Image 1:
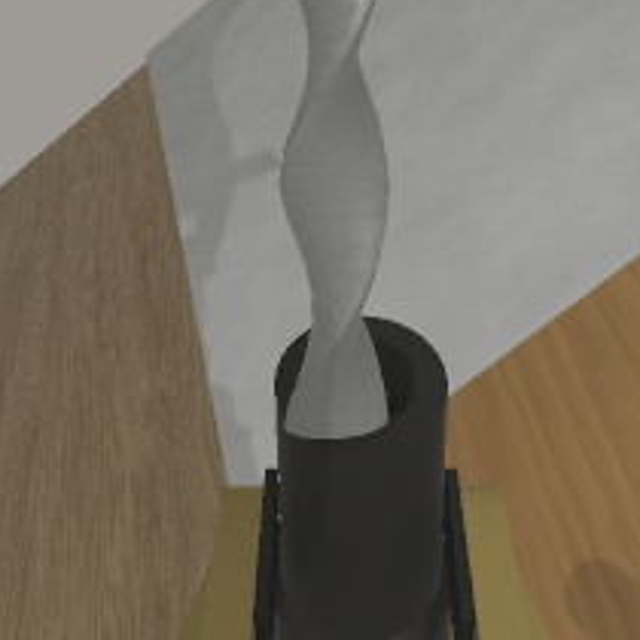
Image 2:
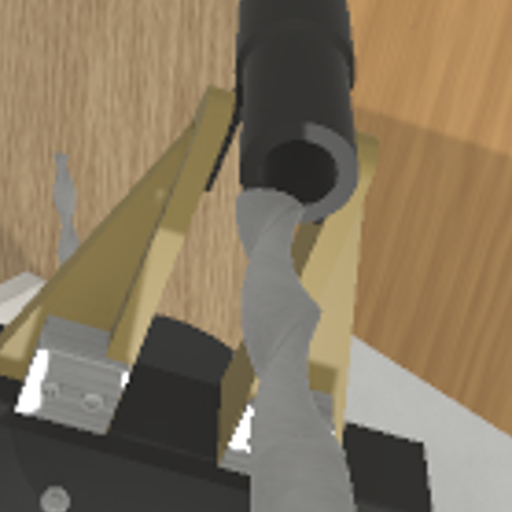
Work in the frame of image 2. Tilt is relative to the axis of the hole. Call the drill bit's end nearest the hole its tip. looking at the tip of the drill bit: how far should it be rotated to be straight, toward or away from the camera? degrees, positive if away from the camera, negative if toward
-9°

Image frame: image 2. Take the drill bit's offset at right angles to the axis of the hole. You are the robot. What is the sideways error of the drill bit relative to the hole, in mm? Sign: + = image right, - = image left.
-4.8 mm

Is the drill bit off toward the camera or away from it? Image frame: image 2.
away

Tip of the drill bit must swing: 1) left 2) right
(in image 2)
2

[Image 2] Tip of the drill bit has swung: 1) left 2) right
1

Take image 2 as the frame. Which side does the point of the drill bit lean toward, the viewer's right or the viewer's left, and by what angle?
The viewer's left, 3°
